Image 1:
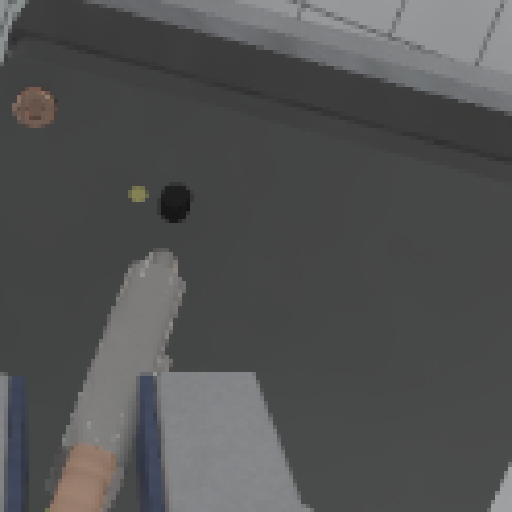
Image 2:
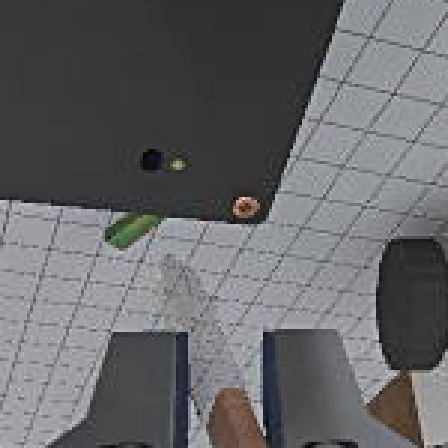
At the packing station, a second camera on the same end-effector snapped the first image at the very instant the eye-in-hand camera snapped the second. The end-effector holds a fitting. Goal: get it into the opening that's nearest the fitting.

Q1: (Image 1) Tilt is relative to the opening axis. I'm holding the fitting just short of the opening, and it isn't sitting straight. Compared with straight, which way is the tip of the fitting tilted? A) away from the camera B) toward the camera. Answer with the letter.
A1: B
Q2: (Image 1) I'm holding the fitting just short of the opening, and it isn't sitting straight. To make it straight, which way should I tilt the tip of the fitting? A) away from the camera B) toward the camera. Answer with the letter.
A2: A
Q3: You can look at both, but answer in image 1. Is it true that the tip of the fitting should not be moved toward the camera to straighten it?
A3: Yes
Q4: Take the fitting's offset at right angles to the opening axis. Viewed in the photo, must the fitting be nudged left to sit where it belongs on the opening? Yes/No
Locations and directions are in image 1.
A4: No
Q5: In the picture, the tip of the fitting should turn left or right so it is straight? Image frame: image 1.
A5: left
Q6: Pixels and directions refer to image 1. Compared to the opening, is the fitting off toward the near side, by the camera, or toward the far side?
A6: Toward the near side, 1.2 mm.
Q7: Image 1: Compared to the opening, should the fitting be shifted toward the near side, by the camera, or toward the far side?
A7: Toward the far side, 1.2 mm.
